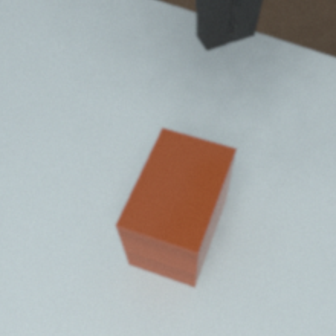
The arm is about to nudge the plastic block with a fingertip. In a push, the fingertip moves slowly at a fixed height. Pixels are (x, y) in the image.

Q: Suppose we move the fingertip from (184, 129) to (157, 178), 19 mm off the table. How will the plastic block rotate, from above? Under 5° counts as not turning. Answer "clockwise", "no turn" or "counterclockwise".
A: counterclockwise
